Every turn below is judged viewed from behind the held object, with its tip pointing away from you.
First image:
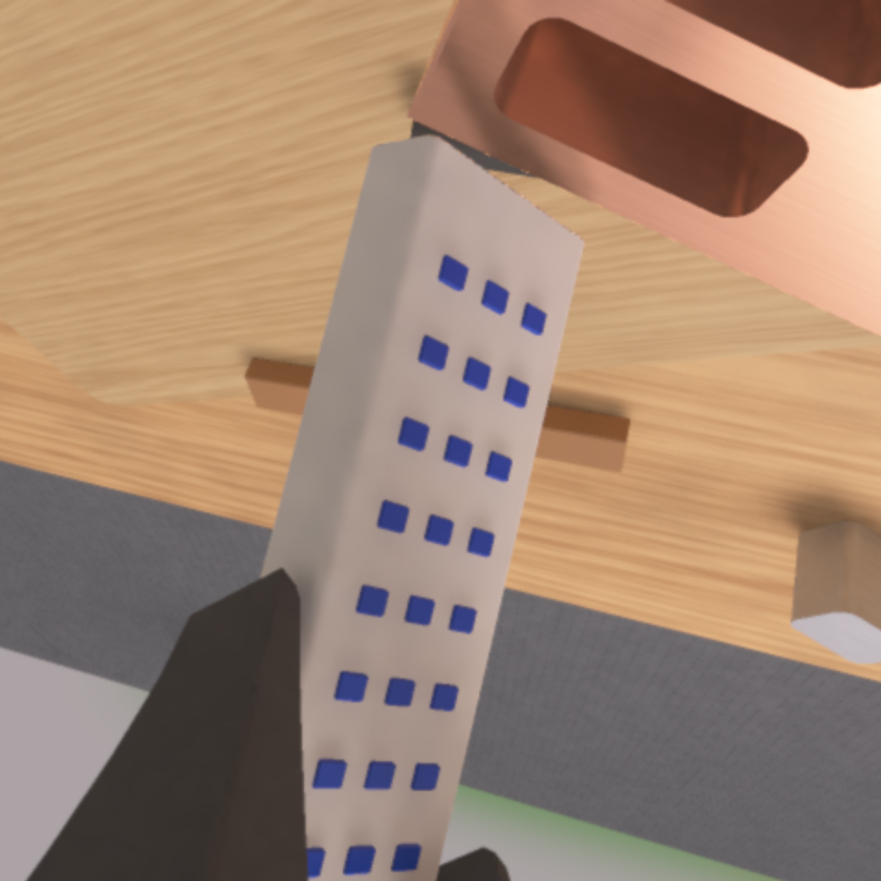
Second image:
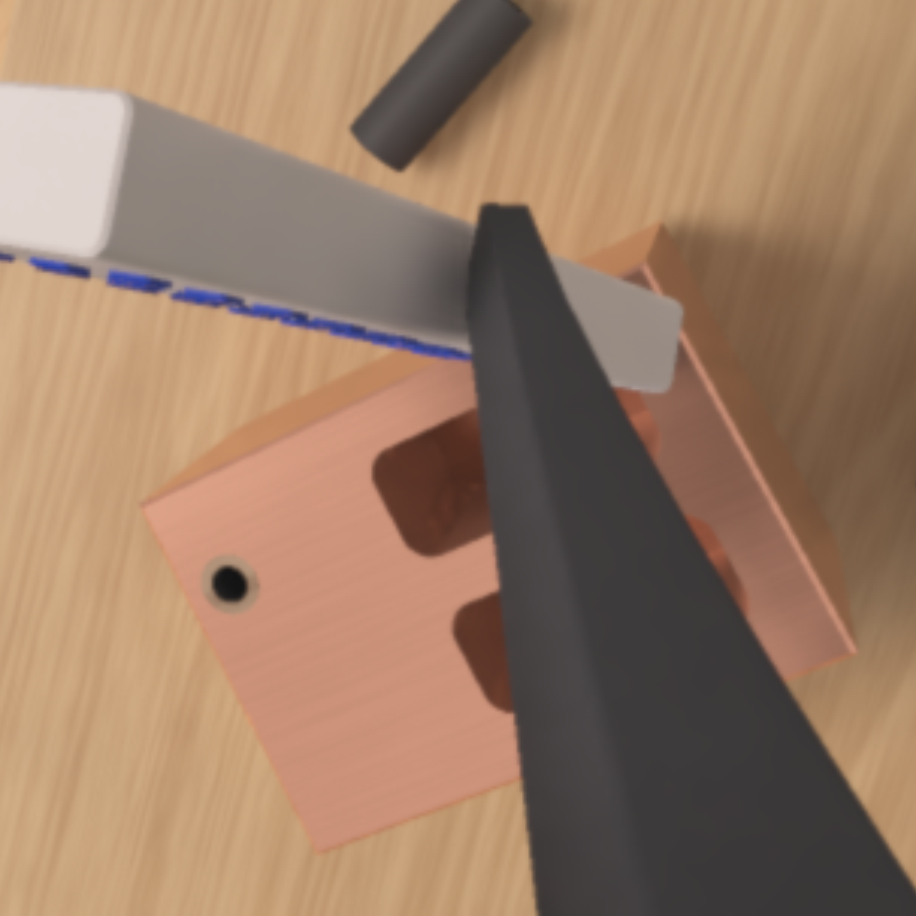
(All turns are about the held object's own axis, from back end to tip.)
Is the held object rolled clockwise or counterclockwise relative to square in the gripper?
clockwise

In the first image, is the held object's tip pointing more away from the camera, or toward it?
away
